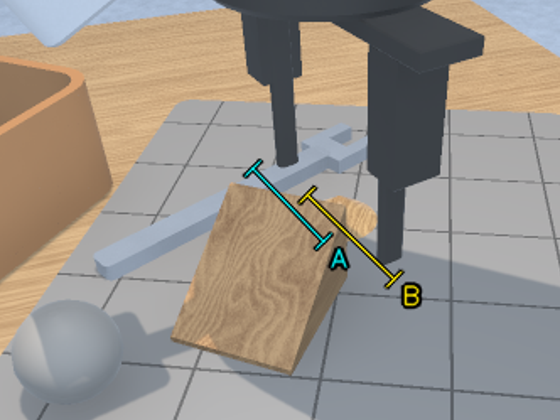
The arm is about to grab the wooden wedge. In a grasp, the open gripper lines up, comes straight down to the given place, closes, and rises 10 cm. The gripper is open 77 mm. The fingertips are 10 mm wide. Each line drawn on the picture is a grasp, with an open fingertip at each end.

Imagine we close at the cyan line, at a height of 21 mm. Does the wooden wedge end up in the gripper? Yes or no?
No
